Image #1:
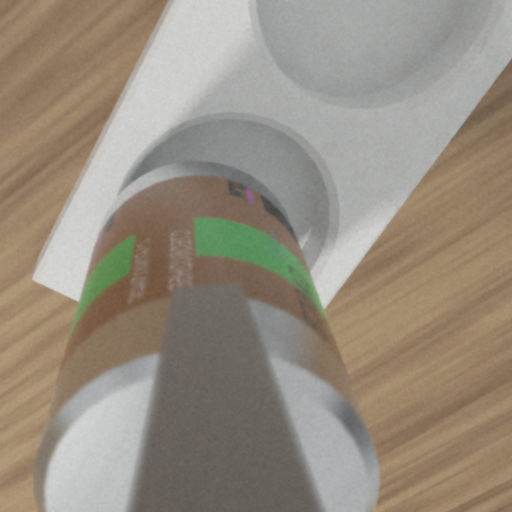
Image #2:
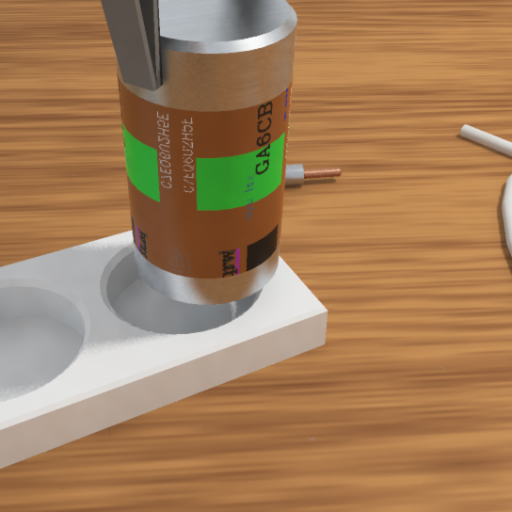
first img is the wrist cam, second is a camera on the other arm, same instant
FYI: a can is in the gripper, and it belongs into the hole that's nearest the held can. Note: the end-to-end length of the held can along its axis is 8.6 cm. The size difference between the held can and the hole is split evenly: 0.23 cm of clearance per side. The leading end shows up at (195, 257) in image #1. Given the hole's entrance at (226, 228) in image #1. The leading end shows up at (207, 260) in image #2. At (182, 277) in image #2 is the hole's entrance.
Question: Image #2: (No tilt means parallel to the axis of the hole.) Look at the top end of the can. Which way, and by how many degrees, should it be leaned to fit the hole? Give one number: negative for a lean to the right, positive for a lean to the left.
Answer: +2°

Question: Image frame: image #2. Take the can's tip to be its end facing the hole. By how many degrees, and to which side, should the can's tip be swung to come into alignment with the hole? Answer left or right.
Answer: 2 degrees, right

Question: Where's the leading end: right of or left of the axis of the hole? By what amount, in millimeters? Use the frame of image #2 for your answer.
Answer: 9 mm right

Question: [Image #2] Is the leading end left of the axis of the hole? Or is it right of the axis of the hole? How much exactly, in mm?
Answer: 9 mm right

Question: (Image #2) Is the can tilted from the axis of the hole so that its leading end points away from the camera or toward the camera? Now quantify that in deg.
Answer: 2° away

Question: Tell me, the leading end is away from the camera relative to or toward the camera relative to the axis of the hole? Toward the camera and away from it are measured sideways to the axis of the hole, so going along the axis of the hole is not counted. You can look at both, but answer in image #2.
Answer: toward

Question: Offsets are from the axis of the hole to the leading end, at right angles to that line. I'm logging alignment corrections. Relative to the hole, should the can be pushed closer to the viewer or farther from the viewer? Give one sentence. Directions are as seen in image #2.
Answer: It should be pushed farther from the viewer.
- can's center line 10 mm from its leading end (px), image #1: (196, 274)
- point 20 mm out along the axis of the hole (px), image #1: (235, 260)
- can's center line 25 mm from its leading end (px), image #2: (207, 199)
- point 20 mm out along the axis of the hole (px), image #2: (179, 230)
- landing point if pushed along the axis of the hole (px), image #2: (208, 279)
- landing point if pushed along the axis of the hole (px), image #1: (193, 243)
